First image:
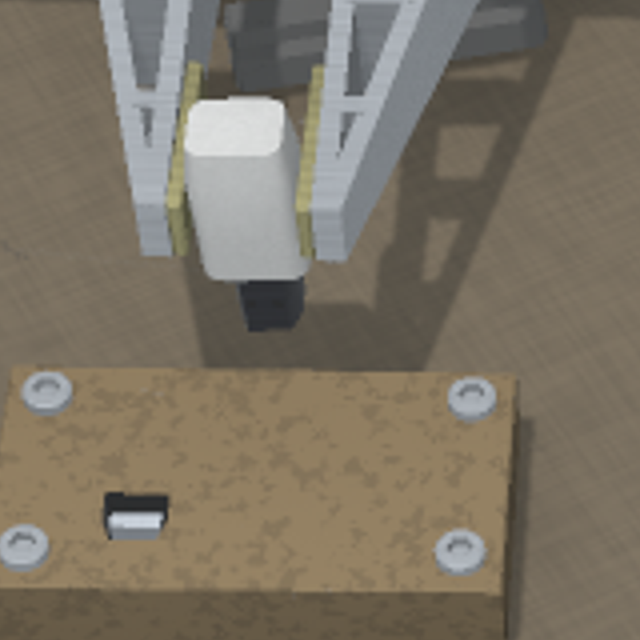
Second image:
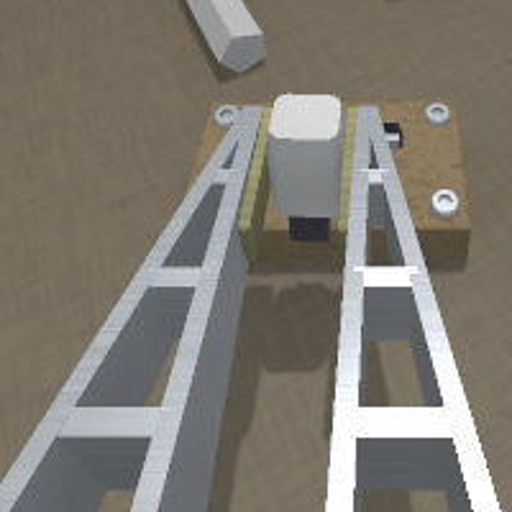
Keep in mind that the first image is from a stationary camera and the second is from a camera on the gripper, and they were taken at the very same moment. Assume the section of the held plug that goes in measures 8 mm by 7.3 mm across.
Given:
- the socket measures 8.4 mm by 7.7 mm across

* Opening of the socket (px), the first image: (134, 516)
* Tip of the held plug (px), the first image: (273, 311)
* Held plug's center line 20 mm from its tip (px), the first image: (251, 209)
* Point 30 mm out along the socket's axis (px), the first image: (107, 367)
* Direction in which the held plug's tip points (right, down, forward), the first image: [-0.02, 0.63, 0.78]
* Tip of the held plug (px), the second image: (312, 225)
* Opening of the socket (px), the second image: (386, 135)
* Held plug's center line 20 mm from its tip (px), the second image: (308, 168)
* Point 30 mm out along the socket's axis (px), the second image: (385, 51)
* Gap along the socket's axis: 7.5 mm
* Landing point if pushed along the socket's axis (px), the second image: (314, 244)
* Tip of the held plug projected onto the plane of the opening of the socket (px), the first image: (278, 348)

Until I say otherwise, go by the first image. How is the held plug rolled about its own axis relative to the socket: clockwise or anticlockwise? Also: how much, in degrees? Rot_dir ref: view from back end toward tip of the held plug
1° clockwise

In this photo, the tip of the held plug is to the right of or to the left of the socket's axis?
Right

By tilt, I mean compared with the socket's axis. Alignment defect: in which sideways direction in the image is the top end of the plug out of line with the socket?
Left

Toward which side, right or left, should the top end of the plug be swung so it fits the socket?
right

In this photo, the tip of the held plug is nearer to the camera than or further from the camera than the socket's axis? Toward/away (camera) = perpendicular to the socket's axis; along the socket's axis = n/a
Further

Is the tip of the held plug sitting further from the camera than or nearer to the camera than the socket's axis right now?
Further
